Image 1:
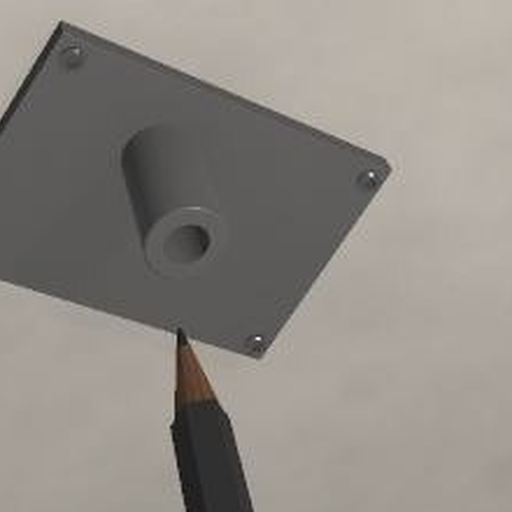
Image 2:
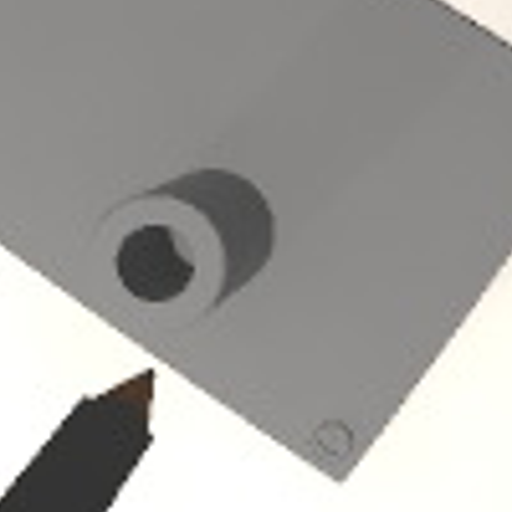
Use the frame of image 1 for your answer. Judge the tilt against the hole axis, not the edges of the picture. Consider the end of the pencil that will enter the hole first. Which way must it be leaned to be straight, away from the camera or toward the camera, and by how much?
Toward the camera, 6°
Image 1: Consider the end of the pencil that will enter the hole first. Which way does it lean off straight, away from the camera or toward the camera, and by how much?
Away from the camera, 6°
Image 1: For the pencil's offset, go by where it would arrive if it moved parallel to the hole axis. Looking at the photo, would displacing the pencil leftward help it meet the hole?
No
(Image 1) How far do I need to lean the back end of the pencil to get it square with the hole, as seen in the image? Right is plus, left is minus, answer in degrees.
2°
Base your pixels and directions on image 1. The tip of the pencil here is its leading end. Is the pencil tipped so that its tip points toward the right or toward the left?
Its tip points toward the right.
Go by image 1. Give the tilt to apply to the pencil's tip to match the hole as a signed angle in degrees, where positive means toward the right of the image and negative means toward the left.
-2°
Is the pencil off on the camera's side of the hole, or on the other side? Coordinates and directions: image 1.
the camera's side
